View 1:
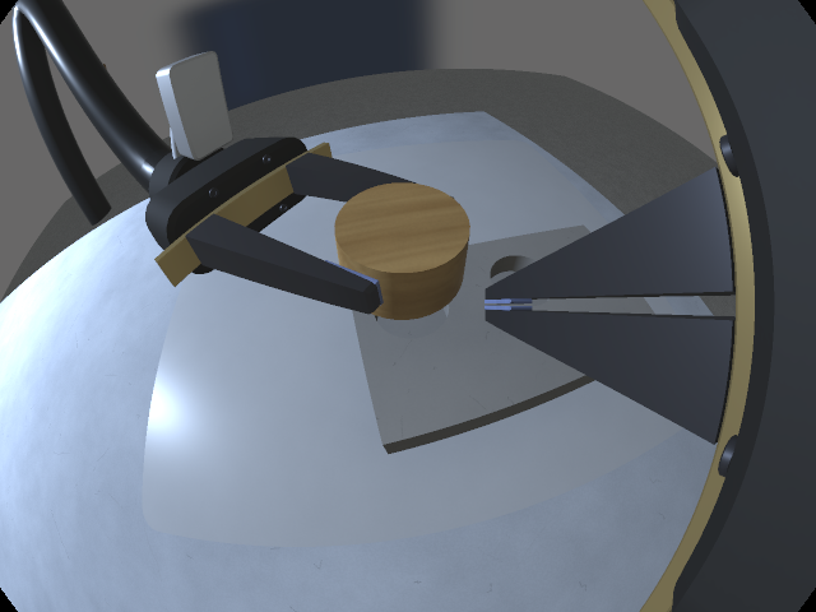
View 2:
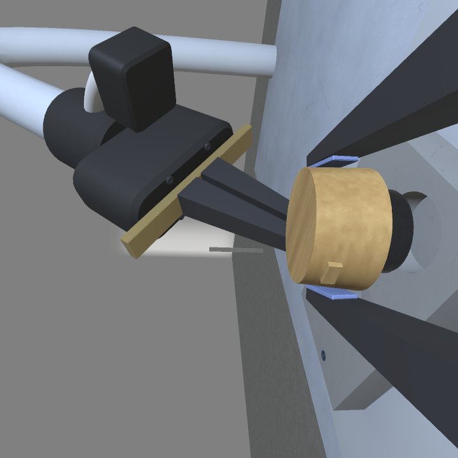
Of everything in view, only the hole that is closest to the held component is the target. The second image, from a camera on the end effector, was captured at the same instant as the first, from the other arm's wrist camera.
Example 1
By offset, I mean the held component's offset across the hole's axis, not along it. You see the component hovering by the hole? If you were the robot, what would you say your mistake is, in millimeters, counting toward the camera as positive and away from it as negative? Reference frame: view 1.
-2.1 mm
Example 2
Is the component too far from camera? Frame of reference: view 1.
Yes
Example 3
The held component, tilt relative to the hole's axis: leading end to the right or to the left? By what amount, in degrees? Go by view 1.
3° left
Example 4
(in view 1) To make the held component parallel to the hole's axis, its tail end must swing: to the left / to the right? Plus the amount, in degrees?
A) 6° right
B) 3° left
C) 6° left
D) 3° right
B
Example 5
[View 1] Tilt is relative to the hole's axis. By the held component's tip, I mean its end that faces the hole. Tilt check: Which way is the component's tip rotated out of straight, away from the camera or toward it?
The tip is rotated 4° away from the camera.
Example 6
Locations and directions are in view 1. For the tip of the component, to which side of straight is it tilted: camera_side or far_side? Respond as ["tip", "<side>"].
["tip", "far_side"]
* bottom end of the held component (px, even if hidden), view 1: [402, 285]
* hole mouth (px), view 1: [411, 306]
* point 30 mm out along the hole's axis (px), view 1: [408, 253]
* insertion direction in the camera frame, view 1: [0.04, 0.60, 0.80]
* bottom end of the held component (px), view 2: [388, 231]
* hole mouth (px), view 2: [408, 232]
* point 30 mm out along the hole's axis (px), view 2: [334, 229]
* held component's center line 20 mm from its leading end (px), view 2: [335, 227]
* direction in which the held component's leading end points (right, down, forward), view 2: [1.00, 0.07, 0.02]
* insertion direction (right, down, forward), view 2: [0.99, 0.03, 0.11]
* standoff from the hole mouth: 10.9 mm
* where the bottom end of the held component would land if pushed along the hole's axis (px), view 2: [415, 232]
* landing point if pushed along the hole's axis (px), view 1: [403, 302]
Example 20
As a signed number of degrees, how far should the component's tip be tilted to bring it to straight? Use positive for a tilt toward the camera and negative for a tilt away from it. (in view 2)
-5°
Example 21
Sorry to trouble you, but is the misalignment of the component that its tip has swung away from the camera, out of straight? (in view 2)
No
